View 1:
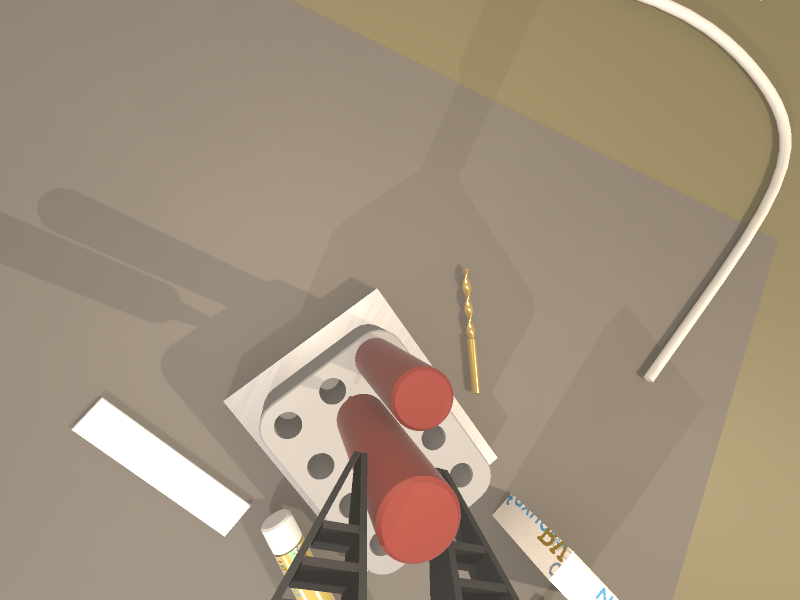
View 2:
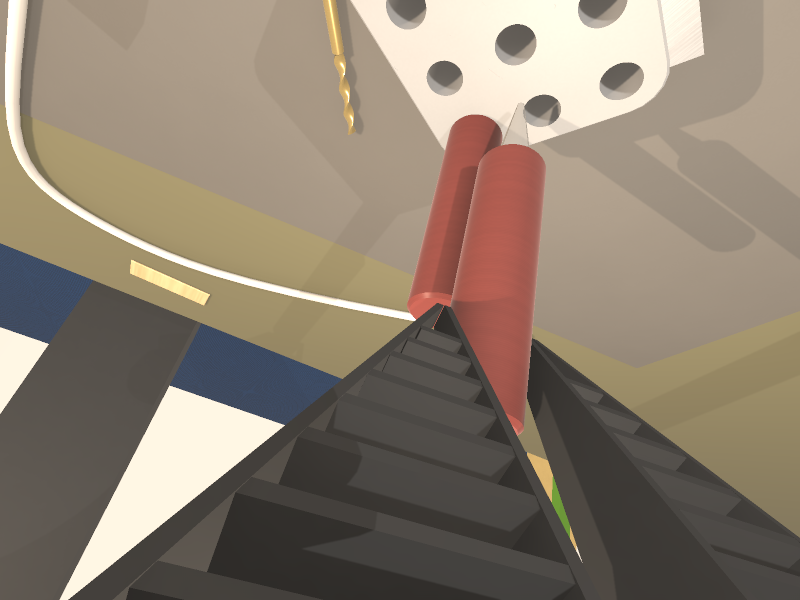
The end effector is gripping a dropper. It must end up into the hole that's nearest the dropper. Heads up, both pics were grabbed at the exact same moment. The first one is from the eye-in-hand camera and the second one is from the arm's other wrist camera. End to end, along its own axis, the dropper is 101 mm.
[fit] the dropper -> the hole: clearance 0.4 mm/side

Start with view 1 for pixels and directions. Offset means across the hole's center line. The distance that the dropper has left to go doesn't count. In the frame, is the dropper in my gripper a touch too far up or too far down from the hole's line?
down
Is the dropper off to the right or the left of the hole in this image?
The right
